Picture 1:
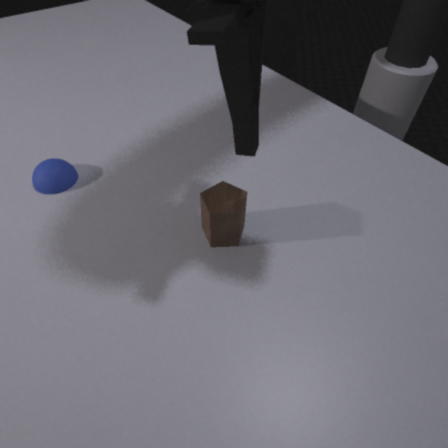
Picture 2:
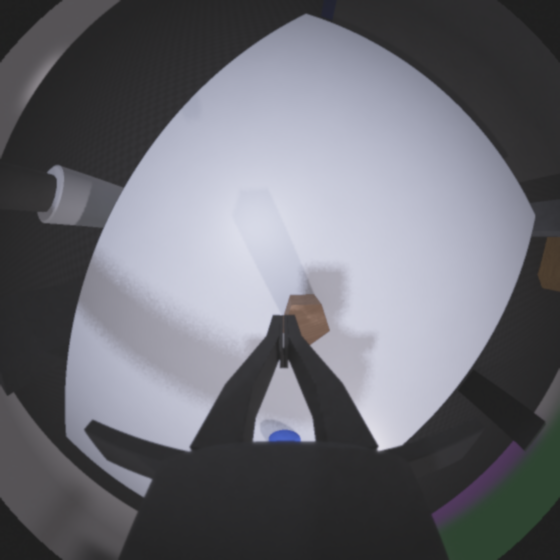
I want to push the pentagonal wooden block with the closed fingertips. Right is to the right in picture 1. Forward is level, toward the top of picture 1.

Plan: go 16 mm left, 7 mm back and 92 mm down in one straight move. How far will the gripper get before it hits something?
About 36 mm
